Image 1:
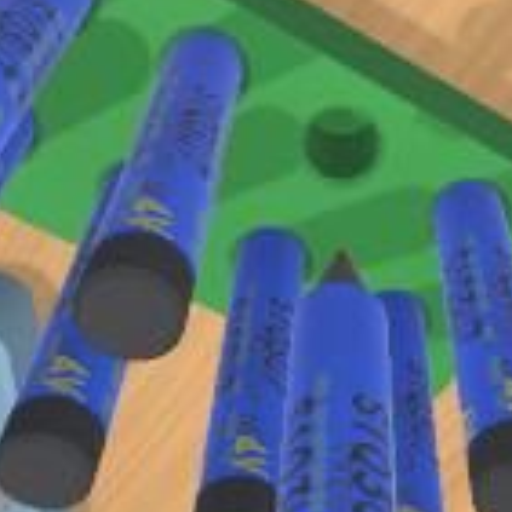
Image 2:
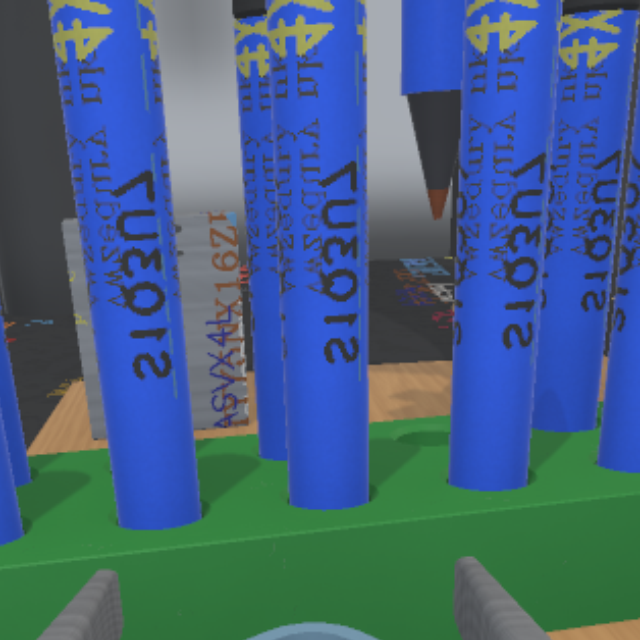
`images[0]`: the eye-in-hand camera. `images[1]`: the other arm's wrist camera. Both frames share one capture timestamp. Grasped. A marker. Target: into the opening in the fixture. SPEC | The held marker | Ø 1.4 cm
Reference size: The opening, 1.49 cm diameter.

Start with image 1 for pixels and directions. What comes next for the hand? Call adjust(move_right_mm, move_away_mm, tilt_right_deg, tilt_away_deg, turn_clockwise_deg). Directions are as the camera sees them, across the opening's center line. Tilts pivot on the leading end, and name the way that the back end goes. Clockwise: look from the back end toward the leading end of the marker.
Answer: adjust(-0.1, 0.0, 0, 0, 0)

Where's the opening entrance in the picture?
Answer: [341, 147]

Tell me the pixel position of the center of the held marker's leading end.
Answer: [341, 253]

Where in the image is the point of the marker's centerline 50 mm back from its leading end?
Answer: [337, 450]

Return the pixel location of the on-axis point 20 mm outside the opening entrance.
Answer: [341, 194]

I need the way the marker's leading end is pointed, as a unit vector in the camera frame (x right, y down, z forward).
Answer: [0.00, -0.59, 0.81]

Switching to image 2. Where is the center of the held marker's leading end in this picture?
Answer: [437, 219]

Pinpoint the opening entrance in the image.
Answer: [431, 434]

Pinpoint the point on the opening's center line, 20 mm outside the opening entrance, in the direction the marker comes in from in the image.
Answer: [433, 336]

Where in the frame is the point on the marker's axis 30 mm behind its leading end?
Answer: [441, 32]

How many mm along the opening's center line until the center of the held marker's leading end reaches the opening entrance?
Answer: 41 mm

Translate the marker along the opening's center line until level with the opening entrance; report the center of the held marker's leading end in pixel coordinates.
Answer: [431, 434]

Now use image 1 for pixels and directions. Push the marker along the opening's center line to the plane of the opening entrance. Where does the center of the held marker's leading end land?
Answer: [342, 147]
